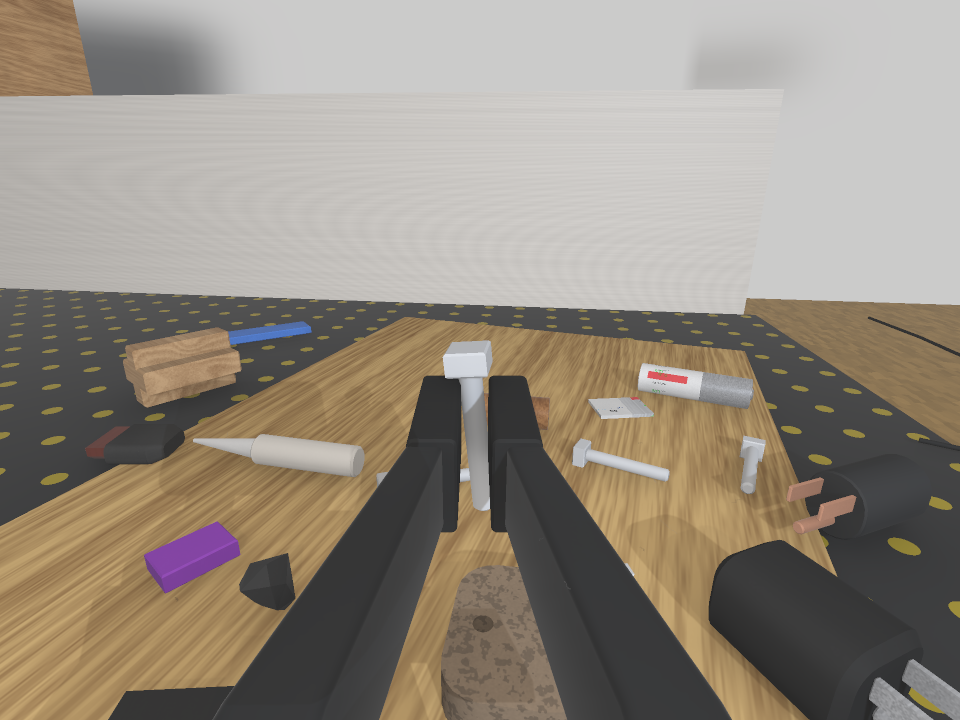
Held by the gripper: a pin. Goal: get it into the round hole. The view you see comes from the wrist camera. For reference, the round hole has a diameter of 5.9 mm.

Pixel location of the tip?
(484, 506)
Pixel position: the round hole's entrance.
(483, 623)
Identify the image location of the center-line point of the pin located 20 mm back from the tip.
(476, 438)
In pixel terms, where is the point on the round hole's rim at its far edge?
(483, 615)
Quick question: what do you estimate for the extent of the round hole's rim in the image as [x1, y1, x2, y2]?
[472, 615, 493, 632]
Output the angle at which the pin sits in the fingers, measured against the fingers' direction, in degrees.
90
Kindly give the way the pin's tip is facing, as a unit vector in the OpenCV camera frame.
[0.09, 0.94, 0.33]
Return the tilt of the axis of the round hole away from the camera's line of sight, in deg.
44
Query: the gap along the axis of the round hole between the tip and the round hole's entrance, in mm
37.7
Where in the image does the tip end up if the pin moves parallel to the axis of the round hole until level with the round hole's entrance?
(482, 618)
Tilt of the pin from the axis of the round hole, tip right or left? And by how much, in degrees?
6° right
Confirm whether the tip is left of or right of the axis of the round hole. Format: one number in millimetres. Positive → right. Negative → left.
-0.1
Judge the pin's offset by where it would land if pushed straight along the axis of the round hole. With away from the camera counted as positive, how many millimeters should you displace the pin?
-1.8 mm
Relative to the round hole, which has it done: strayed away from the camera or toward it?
away
